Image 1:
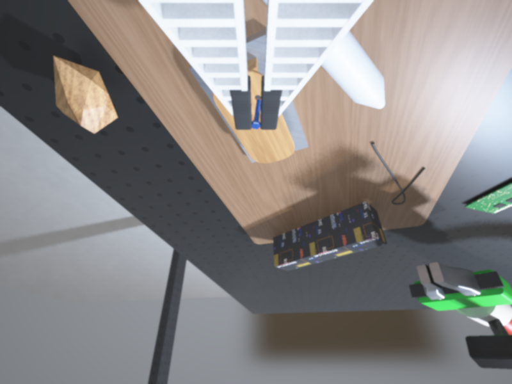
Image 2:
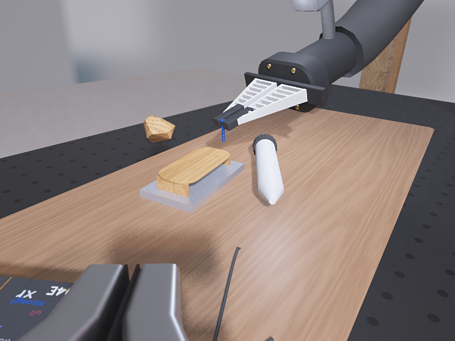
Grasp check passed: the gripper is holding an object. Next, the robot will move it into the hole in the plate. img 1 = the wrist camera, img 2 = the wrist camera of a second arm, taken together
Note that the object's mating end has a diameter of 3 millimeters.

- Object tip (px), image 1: [258, 101]
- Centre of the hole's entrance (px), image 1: [257, 97]
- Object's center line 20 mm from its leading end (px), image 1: [255, 124]
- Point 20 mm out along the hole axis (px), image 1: [257, 118]
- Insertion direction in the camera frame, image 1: [0.00, -0.83, 0.56]
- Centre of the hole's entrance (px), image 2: [216, 156]
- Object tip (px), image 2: [223, 141]
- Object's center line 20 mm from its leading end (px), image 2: [222, 121]
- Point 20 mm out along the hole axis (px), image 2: [216, 137]
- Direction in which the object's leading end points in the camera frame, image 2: [0.04, 0.93, 0.36]
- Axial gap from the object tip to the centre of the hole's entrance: 14.3 mm
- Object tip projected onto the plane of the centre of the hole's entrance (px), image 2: [223, 155]
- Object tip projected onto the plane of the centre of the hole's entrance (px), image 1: [258, 86]
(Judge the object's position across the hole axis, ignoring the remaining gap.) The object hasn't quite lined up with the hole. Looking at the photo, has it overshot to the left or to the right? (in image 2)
It has overshot to the right.
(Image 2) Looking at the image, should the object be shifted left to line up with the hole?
Yes
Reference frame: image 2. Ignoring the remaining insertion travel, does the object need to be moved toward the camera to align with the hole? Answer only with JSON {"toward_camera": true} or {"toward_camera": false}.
{"toward_camera": true}
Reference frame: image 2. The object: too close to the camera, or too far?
Too far
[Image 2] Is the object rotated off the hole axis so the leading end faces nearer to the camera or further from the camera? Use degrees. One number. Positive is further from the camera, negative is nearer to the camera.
-4
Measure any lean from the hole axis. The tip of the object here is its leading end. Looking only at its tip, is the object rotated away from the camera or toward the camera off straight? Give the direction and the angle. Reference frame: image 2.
Toward the camera, 4°
